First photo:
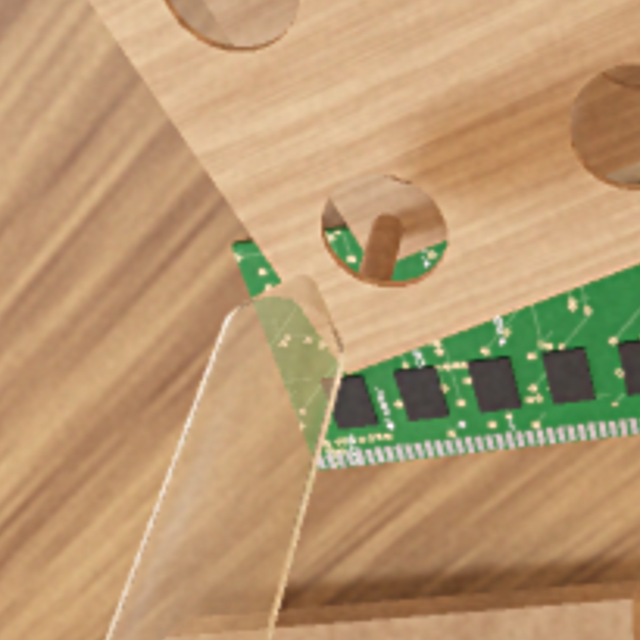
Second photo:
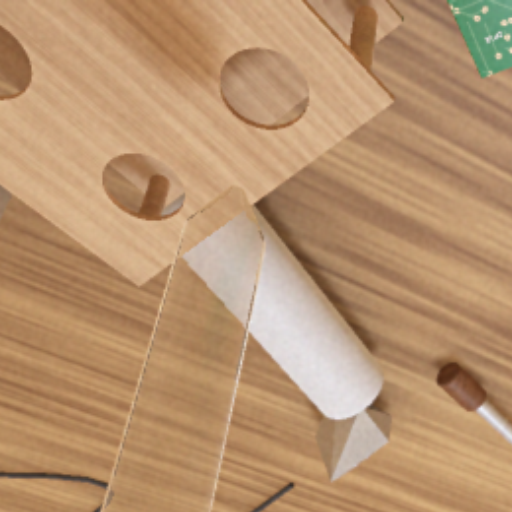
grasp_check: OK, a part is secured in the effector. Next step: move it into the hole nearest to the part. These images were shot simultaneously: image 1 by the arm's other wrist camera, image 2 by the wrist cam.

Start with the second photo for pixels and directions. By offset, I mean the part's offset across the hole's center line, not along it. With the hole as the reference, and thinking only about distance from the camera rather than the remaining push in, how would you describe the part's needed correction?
Closer to the camera
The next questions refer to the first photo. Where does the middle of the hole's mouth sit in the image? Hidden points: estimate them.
[384, 232]
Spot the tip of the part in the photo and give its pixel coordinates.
[302, 287]
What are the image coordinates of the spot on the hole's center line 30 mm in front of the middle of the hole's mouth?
[348, 363]
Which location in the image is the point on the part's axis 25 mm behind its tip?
[263, 411]
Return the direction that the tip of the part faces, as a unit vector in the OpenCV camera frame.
[0.07, -0.71, 0.70]
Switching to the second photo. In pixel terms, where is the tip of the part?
[235, 193]
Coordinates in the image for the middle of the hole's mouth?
[264, 90]
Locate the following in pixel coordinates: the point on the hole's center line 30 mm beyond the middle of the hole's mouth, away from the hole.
[239, 191]
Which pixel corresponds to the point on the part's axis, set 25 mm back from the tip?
[212, 288]
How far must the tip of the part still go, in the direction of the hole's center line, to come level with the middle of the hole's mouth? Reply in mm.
21.2 mm
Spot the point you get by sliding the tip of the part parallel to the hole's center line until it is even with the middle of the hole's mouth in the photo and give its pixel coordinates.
[253, 124]
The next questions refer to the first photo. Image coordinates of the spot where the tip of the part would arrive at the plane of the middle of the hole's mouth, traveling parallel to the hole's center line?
[331, 198]
